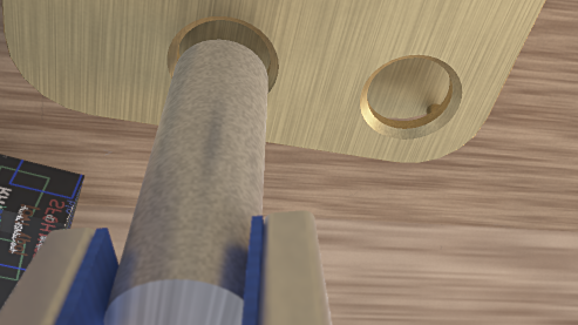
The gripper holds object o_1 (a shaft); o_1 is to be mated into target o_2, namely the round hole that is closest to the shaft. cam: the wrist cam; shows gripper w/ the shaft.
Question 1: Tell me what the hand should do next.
It's lined up and straight, so guide it straight in.

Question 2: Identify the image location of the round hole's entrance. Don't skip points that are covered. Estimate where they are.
x=223, y=65

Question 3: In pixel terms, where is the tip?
x=221, y=80

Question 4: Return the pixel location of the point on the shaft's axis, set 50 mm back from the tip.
x=193, y=252

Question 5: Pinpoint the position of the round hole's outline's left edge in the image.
x=176, y=57

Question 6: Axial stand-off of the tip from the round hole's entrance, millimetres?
6.3 mm

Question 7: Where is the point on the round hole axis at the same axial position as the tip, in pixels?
x=221, y=80

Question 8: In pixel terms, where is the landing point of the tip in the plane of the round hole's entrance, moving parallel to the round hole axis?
x=223, y=65
